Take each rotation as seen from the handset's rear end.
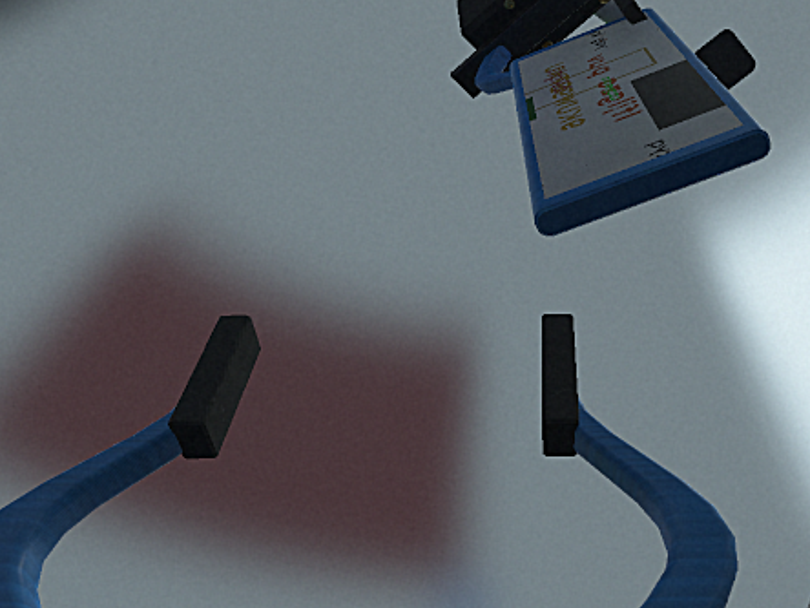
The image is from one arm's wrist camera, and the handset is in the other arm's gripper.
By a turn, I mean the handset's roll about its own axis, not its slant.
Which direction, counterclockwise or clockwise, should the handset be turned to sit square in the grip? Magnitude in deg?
Clockwise, 20°

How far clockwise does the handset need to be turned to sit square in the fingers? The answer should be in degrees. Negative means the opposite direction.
20
